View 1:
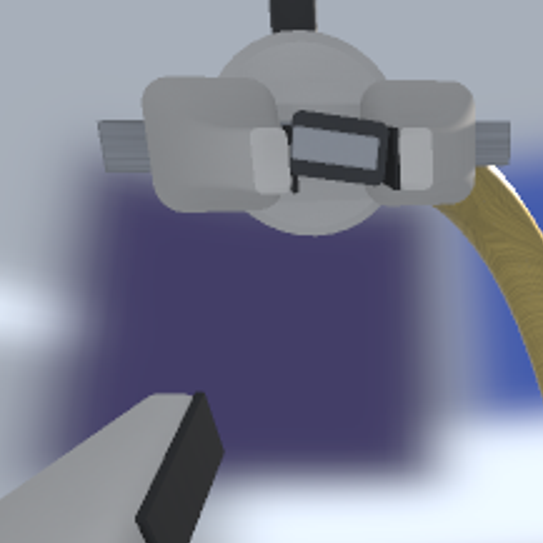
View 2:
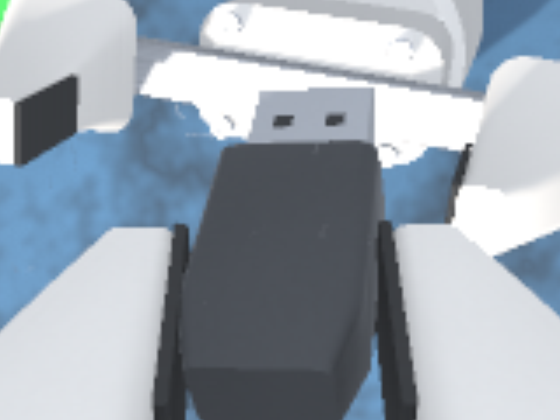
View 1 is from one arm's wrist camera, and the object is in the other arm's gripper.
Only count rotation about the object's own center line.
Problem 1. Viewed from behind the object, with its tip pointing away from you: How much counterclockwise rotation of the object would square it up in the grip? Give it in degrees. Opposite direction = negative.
-8
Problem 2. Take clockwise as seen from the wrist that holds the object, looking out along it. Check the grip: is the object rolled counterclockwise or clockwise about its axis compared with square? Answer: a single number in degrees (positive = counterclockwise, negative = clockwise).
8
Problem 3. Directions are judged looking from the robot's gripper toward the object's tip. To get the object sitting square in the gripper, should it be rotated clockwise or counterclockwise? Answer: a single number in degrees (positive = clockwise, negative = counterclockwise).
8
